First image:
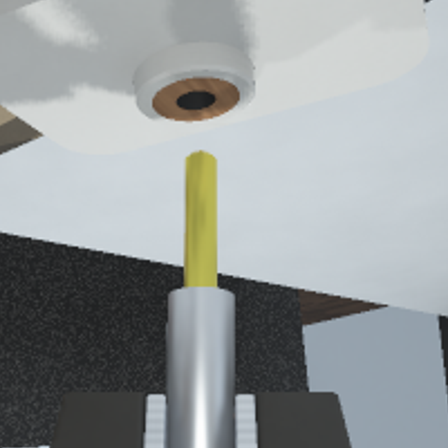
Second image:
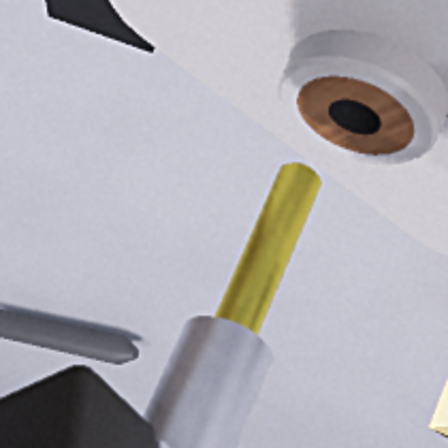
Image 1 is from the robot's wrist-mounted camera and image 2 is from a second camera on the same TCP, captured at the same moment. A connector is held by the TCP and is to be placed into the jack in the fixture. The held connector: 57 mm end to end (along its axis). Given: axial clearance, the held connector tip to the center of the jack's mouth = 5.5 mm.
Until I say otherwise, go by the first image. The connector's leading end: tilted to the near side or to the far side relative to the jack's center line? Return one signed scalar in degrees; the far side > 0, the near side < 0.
5
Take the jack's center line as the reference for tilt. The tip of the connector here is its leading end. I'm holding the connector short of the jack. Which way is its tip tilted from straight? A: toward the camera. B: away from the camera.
B
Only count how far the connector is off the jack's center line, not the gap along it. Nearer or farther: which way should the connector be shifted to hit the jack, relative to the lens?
Nearer
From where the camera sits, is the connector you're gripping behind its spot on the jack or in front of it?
Behind
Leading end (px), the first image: [200, 156]
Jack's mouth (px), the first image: [196, 100]
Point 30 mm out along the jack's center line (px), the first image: [220, 347]
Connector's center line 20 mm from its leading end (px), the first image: [200, 313]
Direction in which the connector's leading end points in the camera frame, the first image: [0.00, -0.99, 0.16]
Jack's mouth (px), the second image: [354, 117]
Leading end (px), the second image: [302, 173]
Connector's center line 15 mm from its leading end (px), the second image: [241, 314]
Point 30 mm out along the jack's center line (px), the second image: [225, 427]
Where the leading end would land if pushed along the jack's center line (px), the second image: [324, 120]
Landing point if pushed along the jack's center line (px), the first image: [196, 113]
